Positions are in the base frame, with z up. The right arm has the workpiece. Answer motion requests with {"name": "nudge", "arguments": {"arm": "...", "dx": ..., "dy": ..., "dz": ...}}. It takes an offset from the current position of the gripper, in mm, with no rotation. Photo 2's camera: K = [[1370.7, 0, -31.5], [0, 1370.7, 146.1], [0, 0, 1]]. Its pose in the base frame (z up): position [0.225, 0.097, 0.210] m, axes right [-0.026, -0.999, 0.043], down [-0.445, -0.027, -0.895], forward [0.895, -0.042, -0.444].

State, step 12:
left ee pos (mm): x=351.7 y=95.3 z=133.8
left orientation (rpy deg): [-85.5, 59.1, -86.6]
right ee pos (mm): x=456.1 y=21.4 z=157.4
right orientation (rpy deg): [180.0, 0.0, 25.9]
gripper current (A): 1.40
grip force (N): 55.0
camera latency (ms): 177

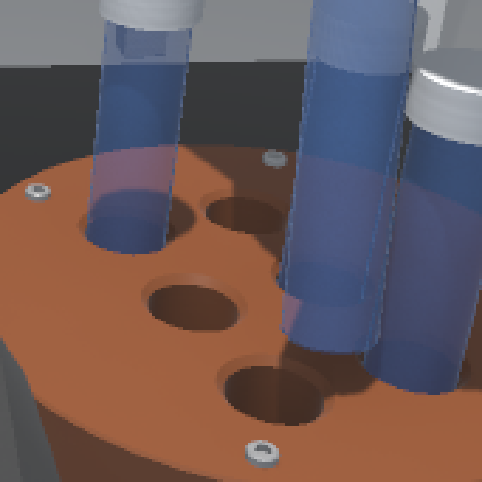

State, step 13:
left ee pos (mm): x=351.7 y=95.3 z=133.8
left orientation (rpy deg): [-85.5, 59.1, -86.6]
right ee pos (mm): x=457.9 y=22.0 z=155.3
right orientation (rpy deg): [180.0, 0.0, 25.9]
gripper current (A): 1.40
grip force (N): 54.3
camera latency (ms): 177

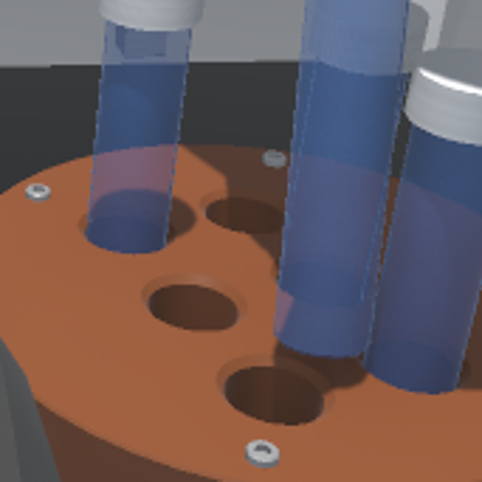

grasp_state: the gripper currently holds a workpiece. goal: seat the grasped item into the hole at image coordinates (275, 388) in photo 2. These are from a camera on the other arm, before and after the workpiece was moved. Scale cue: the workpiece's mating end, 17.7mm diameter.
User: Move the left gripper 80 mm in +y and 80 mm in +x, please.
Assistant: {"name": "nudge", "arguments": {"arm": "left", "dx": 80.0, "dy": 80.0, "dz": 0.0}}
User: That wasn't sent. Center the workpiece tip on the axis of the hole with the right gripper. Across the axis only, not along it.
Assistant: {"name": "nudge", "arguments": {"arm": "right", "dx": -8.3, "dy": 10.0, "dz": 0.0}}
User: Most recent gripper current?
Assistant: 1.40 A
